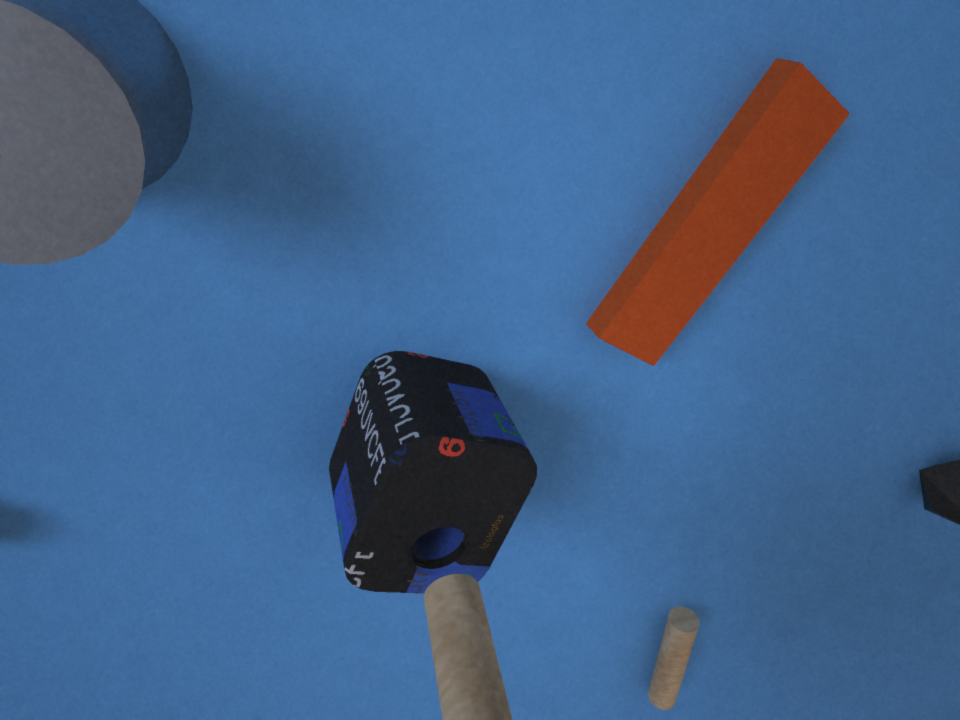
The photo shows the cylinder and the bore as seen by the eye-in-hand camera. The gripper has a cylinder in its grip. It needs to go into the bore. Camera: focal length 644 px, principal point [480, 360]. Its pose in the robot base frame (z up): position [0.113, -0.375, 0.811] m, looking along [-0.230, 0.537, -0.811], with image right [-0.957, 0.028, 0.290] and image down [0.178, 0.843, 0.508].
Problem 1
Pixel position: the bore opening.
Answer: [440, 551]

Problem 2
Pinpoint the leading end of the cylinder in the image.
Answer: [451, 593]

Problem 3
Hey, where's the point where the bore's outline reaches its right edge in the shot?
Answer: [467, 541]

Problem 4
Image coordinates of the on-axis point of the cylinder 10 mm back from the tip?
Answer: [464, 654]

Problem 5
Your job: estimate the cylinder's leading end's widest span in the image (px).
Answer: 57 px

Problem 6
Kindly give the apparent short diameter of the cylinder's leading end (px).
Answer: 36 px

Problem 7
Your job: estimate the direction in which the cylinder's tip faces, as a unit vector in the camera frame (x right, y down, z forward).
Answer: [-0.20, -0.52, 0.83]

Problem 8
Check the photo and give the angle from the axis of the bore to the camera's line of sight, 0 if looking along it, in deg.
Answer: 50 degrees

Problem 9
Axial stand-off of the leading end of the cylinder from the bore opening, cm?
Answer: 1.0 cm

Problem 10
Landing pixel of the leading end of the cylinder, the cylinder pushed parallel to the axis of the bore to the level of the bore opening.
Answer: [435, 541]

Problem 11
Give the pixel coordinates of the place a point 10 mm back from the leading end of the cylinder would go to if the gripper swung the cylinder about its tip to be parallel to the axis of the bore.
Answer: [470, 652]

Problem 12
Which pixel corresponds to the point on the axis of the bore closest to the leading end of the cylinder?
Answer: [456, 603]

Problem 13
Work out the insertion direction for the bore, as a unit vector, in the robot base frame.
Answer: [0.00, 0.00, -1.00]

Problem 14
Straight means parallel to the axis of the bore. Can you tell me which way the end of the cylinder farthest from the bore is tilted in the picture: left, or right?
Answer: Left

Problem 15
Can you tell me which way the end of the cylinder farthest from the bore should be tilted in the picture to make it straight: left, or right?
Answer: Right

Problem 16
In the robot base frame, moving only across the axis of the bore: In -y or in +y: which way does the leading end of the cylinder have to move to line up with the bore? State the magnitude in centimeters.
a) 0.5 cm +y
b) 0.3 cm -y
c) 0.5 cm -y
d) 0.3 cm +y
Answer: d

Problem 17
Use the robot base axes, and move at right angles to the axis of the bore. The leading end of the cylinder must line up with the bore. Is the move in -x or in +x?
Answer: -x

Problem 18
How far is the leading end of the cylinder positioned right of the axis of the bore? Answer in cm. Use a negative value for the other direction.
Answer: 0.0

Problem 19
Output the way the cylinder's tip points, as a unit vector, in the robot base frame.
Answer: [-0.09, 0.00, -1.00]

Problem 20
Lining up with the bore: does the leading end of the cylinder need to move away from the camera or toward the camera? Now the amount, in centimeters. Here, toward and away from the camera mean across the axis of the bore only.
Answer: away, 0.3 cm

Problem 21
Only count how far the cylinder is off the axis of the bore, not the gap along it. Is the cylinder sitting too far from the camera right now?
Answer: No

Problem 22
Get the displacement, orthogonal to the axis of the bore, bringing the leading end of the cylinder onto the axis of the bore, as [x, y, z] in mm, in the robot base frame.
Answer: [-0.6, 2.5, 0.0]
